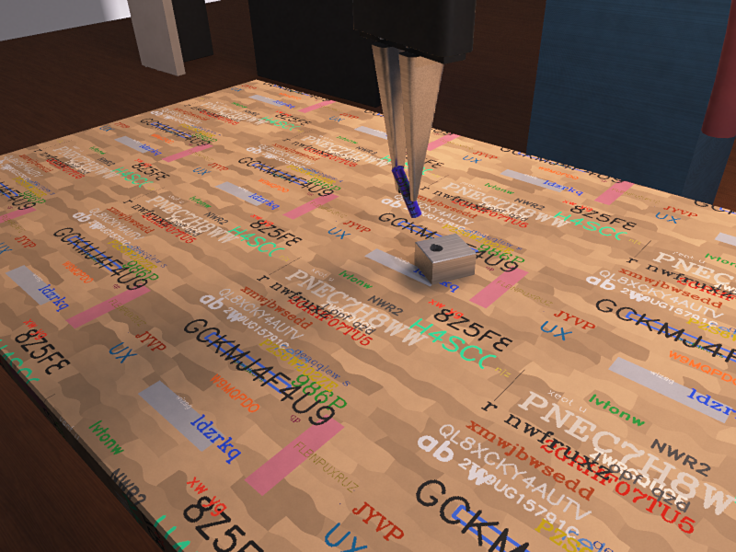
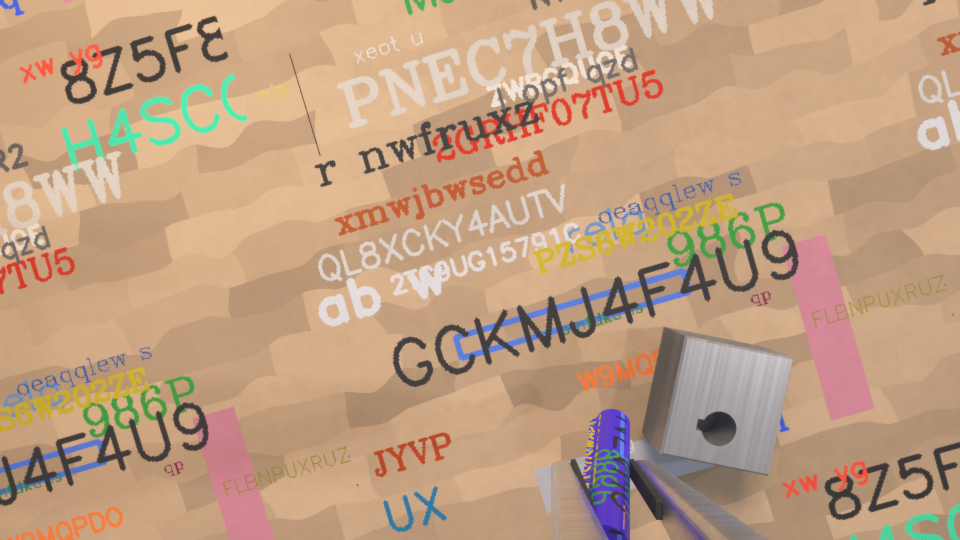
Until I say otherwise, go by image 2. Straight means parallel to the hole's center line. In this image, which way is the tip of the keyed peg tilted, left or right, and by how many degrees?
Right, 14 degrees
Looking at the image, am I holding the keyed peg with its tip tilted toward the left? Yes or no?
No
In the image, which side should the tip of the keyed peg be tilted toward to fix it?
Left
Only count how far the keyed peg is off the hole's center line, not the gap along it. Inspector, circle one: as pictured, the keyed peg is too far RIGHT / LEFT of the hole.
Left
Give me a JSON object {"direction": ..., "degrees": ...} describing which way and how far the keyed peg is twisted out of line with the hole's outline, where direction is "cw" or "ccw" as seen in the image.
{"direction": "ccw", "degrees": 12}
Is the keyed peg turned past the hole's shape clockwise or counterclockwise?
counterclockwise
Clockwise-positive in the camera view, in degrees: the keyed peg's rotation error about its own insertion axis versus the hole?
-12°
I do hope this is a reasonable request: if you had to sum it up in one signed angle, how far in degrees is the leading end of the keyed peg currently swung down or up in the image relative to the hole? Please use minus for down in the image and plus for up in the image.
+16°
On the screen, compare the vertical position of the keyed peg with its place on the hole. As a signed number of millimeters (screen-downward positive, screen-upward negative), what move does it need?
+5.6 mm
